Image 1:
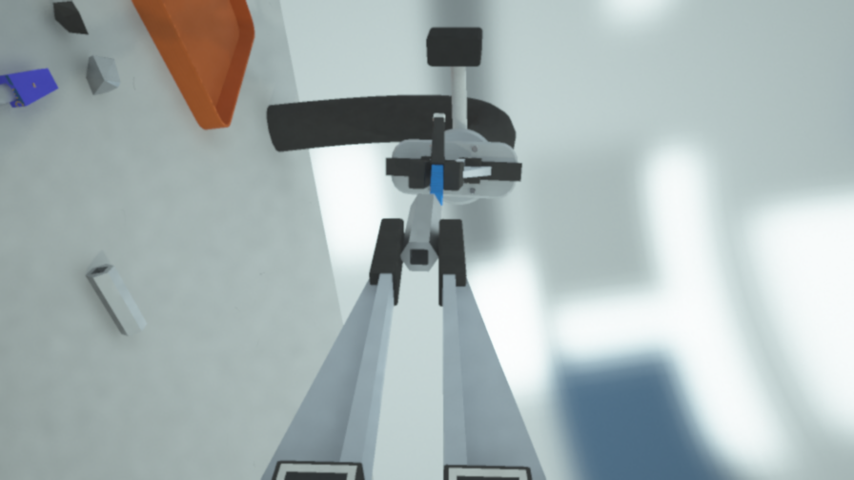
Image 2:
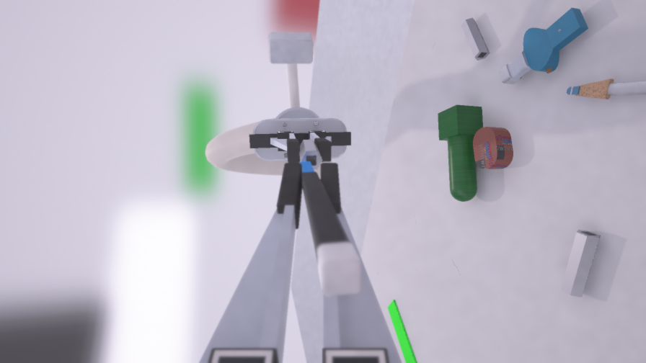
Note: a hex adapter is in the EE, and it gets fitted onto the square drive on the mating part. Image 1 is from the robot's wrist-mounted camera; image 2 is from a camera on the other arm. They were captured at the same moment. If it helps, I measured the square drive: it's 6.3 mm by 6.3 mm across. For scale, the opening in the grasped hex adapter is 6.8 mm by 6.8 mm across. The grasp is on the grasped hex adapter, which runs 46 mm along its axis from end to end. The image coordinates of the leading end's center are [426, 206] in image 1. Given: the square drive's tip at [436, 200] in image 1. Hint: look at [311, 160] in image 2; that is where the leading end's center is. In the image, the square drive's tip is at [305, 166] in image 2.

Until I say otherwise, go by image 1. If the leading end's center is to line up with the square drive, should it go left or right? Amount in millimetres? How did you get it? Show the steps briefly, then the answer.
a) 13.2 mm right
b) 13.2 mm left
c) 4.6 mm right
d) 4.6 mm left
Leading end at [426, 206], square drive at [436, 200]
Gap along the axis ≈ 9.6 mm
Pushed straight on, it lands at [426, 196]
Its miss has a component of 9.6 px left
Scale that way ≈ 2.08 px/mm
Offset = 9.6 / 2.08 = 4.6 mm
Final answer: c

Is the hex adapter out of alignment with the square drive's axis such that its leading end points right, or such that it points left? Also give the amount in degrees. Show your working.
Leading end at [426, 206]
30 mm back along its center line: [421, 236]
If it were straight, that would be at [423, 241]
The difference has a component of 1.7 px left
At about 2.5 px/mm, that's 1.7 / 2.5 = 0.7 mm
Its tail end leans asin(0.7 / 30) = 1° that way, so its leading end points right
Final answer: right, 1°

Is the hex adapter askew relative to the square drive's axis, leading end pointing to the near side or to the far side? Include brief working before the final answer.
If it were straight, the hex adapter would be seen about 28° from end-on
It's seen about 24° from end-on
Its tail end leans 28 - 24 = 4° to the near side, so its leading end points to the far side
Final answer: far side

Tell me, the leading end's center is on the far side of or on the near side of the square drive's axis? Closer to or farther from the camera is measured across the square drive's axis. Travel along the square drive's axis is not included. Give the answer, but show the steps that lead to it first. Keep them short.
Leading end at [426, 206], square drive at [436, 200]
Gap along the axis ≈ 9.6 mm
Pushed straight on, it lands at [426, 196]
Its miss has a component of 3.1 px to the near side
Scale that way ≈ 1.86 px/mm
Offset = 3.1 / 1.86 = 1.7 mm
Final answer: near side
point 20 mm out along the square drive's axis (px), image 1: [435, 220]
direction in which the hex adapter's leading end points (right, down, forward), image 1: [0.05, -0.48, 0.87]
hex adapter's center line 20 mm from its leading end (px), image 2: [309, 154]
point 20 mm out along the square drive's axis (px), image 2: [303, 161]
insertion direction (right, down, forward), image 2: [0.11, 0.23, -0.97]
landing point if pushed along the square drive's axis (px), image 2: [312, 163]
